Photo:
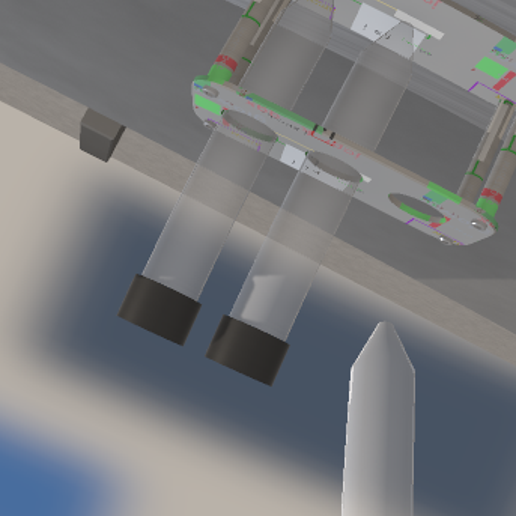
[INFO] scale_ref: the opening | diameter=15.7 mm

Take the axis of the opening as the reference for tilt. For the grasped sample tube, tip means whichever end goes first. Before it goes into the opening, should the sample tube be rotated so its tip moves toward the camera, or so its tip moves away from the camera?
It should be rotated so its tip moves toward the camera.
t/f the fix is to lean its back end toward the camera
false
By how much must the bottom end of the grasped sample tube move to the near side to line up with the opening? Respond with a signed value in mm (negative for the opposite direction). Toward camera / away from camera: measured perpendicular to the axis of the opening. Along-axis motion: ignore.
-5
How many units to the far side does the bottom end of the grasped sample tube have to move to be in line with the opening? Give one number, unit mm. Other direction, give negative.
+5
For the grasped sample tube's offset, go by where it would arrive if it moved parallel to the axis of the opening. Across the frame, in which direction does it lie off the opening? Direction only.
right
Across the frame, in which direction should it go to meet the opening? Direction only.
left
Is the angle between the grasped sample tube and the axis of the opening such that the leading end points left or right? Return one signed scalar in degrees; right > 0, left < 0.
-17
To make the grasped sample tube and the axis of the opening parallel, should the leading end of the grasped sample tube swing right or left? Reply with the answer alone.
right
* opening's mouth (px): [416, 208]
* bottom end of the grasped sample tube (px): [385, 326]
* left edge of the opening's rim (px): [388, 195]
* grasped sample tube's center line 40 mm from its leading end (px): [378, 482]
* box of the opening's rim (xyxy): [388, 193, 445, 223]
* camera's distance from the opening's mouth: 19.3 cm
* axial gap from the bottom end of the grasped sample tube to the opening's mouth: 30 mm
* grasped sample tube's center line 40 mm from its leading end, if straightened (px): [316, 483]
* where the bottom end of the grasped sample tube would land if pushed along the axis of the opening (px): [436, 211]
